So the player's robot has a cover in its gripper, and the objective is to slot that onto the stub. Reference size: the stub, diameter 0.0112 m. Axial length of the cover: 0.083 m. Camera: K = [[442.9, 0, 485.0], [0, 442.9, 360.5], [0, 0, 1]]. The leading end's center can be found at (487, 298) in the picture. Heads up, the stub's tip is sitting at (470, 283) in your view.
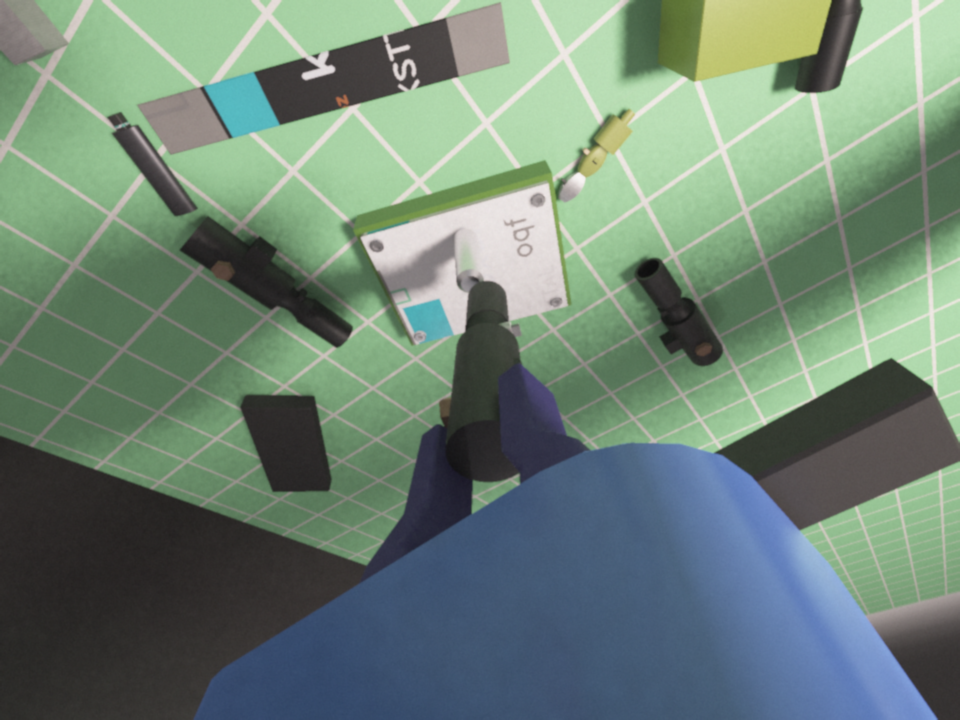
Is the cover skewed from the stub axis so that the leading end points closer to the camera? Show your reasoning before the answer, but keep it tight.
If it were straight, the cover would be seen about 35° from end-on
It's seen about 25° from end-on
Its rear end leans 35 - 25 = 10° closer to the camera, so its leading end points farther from the camera
Answer: No

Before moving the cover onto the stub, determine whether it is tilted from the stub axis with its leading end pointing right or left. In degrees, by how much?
Right, 4°

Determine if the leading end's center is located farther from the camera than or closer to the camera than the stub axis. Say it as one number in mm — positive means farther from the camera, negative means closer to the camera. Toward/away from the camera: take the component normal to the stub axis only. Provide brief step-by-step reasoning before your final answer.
Leading end at (487, 298), stub at (470, 283)
Gap along the axis ≈ 7.3 mm
Pushed straight on, it lands at (485, 288)
Its miss has a component of 6.0 px farther from the camera
Scale that way ≈ 2.13 px/mm
Offset = 6.0 / 2.13 = 2.8 mm
Answer: 2.8
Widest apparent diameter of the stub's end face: 19 px
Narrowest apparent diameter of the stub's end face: 16 px
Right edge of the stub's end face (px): (479, 282)
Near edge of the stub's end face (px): (469, 275)
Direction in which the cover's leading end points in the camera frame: [0.00, -0.55, 0.84]
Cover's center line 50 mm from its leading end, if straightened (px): (501, 393)
